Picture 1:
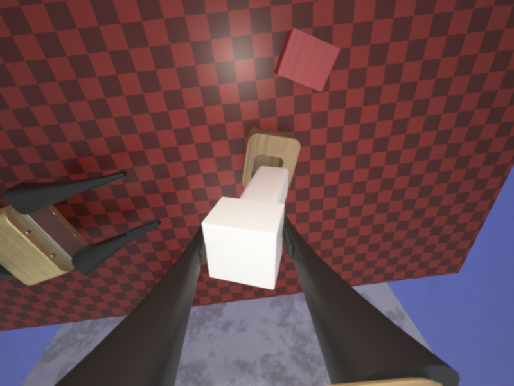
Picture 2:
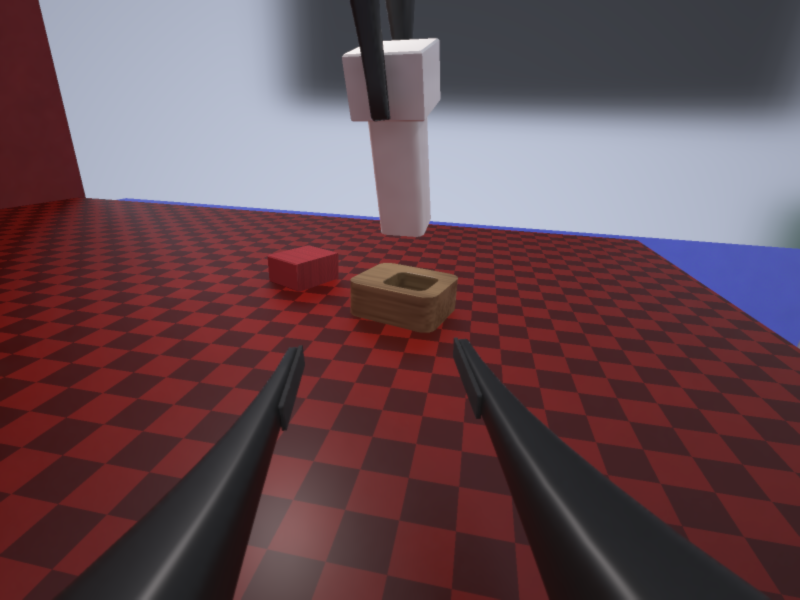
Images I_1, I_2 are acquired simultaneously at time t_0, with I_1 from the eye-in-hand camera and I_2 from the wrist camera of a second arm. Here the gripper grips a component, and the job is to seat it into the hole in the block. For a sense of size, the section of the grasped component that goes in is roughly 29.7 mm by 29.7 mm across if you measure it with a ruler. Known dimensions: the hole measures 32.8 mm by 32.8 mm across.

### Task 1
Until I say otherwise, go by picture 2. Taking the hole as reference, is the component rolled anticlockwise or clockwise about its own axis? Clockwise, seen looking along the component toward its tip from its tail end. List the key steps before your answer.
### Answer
Across its tip, its midline runs from [385, 223] to [427, 226]
Matched to the hole, that would run from [387, 221] to [426, 228]
So it's rolled about 10° anticlockwise
Final answer: anticlockwise

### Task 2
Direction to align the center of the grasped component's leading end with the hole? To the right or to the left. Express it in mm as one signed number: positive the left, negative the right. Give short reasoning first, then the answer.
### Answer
Tip at [406, 224], hole at [411, 280]
Gap along the axis ≈ 39.4 mm
Pushed straight in, it lands at [404, 279]
Its miss has a component of 7.4 px to the left
Scale that way ≈ 1.39 px/mm
Offset = 7.4 / 1.39 = 5.3 mm
Final answer: -5.3

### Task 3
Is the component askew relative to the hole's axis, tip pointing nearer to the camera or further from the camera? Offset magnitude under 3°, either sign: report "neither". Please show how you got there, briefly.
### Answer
If it were straight, the component would be seen about 78° from end-on
It's seen about 62° from end-on
Its tail end leans 78 - 62 = 16° nearer to the camera, so its tip points further from the camera
Final answer: further
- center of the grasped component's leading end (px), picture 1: [272, 181]
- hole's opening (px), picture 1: [267, 169]
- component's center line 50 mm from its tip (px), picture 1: [260, 208]
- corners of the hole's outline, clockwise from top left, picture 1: [255, 154], [284, 158], [278, 184], [250, 181]
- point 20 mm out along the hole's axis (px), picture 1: [269, 177]
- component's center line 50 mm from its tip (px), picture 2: [400, 151]
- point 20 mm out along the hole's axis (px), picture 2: [412, 253]
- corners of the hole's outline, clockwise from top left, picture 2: [380, 283], [400, 270], [441, 278], [423, 292]
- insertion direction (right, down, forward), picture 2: [-0.04, 0.93, 0.37]
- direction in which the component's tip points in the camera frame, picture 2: [0.08, 0.78, 0.62]
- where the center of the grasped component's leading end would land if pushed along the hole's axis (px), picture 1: [268, 165]

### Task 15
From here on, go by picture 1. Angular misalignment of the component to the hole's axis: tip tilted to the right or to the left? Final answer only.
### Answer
right

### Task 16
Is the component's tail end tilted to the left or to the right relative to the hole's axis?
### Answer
left
